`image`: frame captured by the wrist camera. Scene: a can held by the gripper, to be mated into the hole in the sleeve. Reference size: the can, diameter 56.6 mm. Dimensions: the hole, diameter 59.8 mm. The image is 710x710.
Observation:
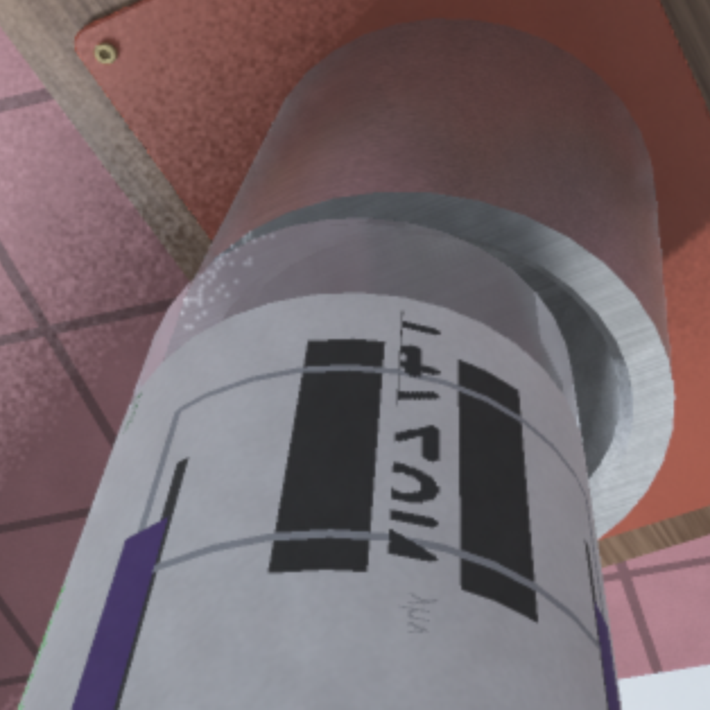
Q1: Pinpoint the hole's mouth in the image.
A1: x=420, y=409
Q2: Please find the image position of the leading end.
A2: x=364, y=389
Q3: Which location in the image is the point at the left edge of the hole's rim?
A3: x=220, y=371
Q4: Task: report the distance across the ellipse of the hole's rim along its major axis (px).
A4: 401
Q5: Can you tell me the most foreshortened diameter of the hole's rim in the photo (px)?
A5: 304
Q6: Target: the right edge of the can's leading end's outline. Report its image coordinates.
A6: x=551, y=413
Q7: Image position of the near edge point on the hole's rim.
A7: x=458, y=247
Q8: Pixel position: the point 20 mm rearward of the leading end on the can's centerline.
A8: x=354, y=493
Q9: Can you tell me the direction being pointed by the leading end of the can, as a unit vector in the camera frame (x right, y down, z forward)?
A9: [-0.10, -0.47, 0.87]
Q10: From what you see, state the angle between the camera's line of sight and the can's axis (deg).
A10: 39
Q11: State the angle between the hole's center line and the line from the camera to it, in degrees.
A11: 42
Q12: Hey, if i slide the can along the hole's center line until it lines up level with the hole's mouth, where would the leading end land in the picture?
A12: x=376, y=341
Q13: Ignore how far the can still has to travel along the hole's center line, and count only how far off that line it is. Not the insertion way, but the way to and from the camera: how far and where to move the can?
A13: 11.0 mm farther from the camera
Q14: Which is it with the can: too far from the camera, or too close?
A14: Too close to the camera, 11.0 mm.
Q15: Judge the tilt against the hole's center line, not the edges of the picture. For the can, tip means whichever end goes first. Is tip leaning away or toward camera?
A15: away
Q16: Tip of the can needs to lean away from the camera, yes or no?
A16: No
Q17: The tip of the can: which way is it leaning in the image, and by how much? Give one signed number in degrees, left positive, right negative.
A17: 6°
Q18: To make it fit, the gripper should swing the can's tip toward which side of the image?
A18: Right
